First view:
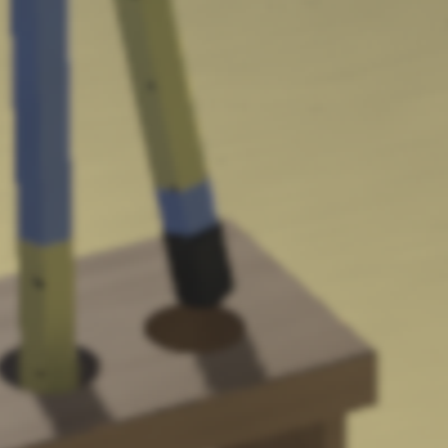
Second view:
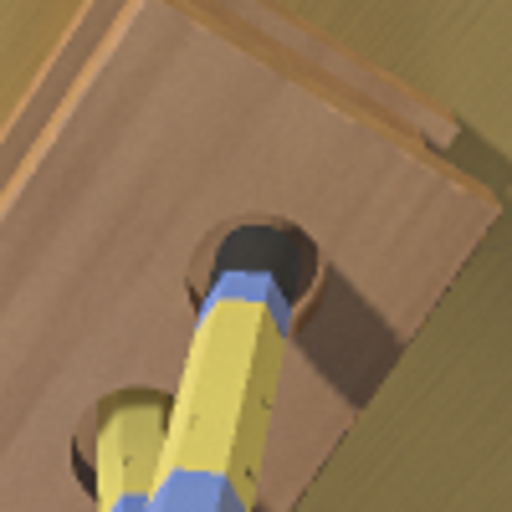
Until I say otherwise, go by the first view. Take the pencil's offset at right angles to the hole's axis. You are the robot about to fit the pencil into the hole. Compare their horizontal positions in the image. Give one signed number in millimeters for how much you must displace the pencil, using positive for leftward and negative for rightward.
+1.3 mm
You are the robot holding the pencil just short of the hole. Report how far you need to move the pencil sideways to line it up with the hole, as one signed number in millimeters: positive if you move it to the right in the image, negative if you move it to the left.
-1.3 mm
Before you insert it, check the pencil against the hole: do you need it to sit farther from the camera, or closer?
Closer
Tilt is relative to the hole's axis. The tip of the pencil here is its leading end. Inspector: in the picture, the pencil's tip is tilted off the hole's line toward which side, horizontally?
Right
